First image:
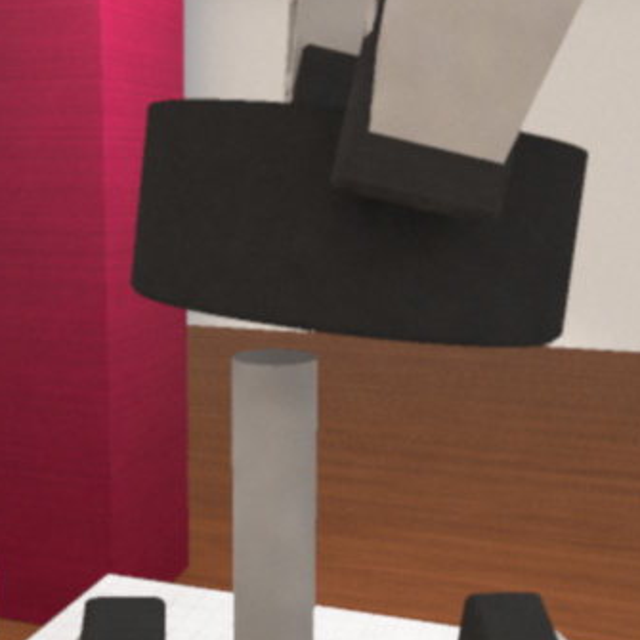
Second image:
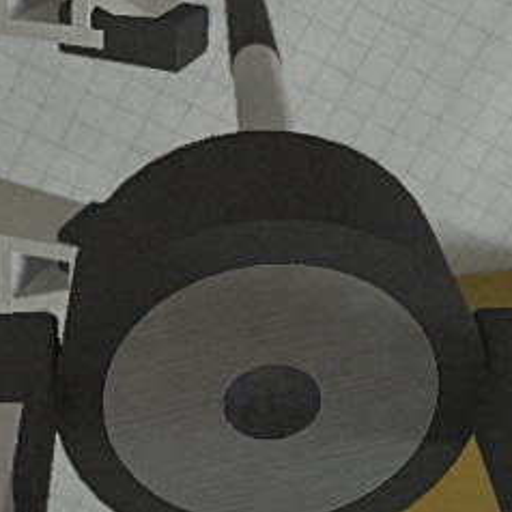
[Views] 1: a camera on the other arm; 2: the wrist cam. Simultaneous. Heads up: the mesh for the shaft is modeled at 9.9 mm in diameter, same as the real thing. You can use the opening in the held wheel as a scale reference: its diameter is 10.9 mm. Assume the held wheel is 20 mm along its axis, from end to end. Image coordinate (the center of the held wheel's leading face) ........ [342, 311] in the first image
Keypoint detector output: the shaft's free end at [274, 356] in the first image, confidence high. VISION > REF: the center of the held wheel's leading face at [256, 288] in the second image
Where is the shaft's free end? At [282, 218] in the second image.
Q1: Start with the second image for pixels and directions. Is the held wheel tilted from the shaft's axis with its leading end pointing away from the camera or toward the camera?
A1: Toward
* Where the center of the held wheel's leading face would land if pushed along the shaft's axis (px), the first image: [341, 361]

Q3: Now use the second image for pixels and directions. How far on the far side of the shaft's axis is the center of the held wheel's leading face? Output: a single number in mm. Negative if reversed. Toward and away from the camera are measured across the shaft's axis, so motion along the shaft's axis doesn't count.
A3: 6.6
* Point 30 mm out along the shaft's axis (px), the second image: [306, 353]
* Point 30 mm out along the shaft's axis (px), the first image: [276, 93]

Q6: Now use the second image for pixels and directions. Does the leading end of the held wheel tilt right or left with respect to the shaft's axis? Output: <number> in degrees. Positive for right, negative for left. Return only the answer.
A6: -1.0

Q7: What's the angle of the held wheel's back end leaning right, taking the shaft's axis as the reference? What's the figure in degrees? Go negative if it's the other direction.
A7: 1.0
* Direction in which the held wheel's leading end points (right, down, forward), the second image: [-0.06, -0.39, 0.92]

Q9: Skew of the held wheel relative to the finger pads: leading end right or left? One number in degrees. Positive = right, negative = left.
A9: 0.9
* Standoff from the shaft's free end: 5.7 mm
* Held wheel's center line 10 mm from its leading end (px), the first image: [353, 223]
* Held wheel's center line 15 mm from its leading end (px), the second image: [267, 370]
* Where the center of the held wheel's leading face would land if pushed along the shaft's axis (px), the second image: [254, 266]

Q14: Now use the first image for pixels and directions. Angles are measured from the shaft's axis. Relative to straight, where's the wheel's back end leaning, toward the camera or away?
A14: It's leaning away from the camera.

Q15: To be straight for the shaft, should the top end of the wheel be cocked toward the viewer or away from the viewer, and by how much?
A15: Toward the viewer, 3.0°
